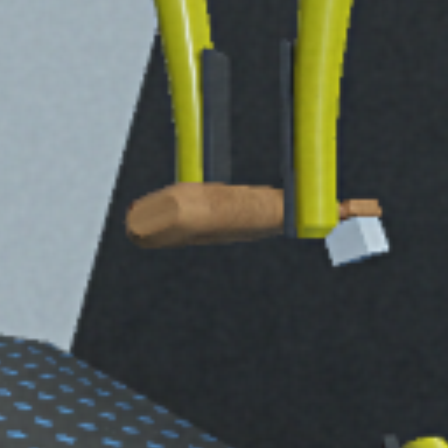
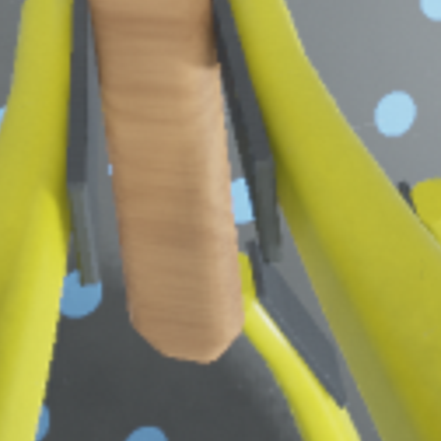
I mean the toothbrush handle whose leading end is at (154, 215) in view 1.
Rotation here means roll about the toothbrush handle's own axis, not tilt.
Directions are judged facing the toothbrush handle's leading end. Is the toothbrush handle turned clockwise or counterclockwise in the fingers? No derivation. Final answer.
Counterclockwise
